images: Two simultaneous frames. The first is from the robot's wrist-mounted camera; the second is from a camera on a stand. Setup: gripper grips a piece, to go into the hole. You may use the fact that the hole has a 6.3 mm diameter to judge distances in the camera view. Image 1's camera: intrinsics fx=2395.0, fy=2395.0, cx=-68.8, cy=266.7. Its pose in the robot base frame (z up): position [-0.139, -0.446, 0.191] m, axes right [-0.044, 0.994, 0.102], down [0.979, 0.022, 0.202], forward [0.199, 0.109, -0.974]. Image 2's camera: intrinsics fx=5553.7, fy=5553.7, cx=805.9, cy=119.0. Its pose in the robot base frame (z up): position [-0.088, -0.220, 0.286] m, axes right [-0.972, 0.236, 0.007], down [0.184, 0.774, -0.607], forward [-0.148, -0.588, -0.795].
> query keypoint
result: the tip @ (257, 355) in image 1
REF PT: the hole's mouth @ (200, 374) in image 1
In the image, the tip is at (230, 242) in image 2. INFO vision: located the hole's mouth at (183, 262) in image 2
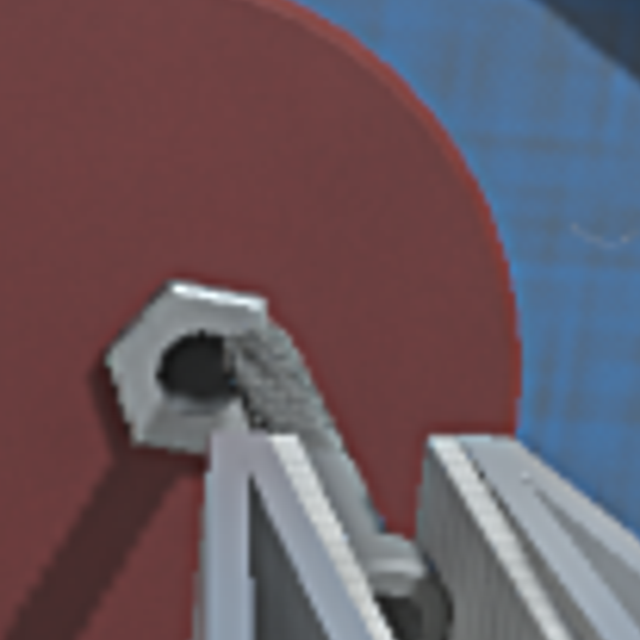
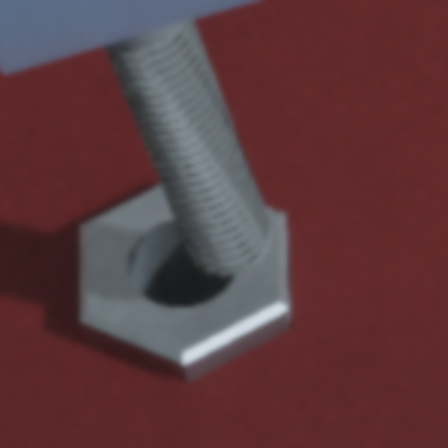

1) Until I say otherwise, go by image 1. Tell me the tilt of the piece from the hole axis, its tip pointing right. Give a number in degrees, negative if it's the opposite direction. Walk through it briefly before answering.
Tip at (257, 355)
10 mm back along its center line: (285, 413)
If it were straight, that would be at (294, 391)
The difference has a component of 7.5 px left
At about 15.17 px/mm, that's 7.5 / 15.17 = 0.5 mm
Its tail end leans asin(0.5 / 10) = 3° that way, so its tip points right
Final answer: 3
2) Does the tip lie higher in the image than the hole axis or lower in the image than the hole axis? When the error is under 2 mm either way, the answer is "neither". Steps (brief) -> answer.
Tip at (257, 355), hole at (200, 374)
Gap along the axis ≈ 4.9 mm
Pushed straight in, it lands at (241, 338)
Its miss has a component of 34.6 px toward the top of the picture
Scale that way ≈ 13.76 px/mm
Offset = 34.6 / 13.76 = 2.5 mm
Final answer: Higher
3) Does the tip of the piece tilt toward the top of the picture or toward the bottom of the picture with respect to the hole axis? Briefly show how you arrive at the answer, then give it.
Tip at (257, 355)
10 mm back along its center line: (285, 413)
If it were straight, that would be at (294, 391)
The difference has a component of 22.3 px toward the bottom of the picture
At about 14.98 px/mm, that's 22.3 / 14.98 = 1.5 mm
Its tail end leans asin(1.5 / 10) = 9° that way, so its tip points toward the top of the picture
Final answer: Up
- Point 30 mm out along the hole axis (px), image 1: (308, 500)
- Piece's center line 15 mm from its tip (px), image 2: (166, 78)
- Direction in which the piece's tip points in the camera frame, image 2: [0.15, 0.60, 0.78]
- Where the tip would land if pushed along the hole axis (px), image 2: (237, 292)
